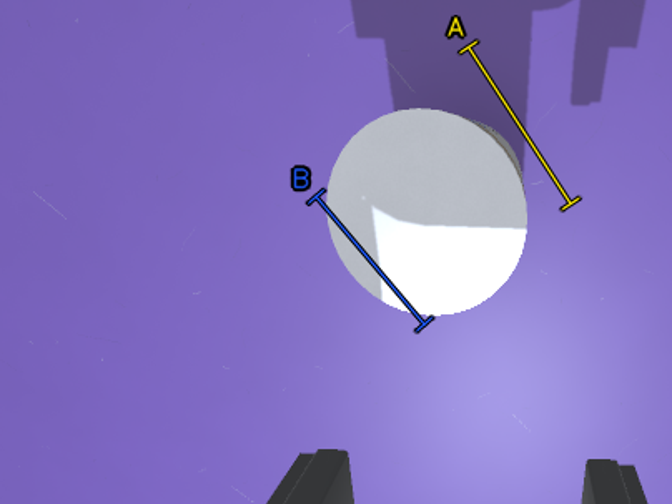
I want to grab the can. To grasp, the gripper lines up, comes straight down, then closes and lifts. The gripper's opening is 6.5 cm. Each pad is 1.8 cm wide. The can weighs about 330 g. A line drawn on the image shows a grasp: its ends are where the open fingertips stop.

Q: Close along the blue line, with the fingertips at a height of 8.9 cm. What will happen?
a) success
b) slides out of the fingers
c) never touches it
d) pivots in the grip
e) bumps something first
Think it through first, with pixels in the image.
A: Open fingertips: [316, 196] and [424, 324]
Way in: clear.
The fingers overlap it by 3.3 cm from their tips.
They meet a corner or a slope.
That's too steep for friction to hold.
Answer: b
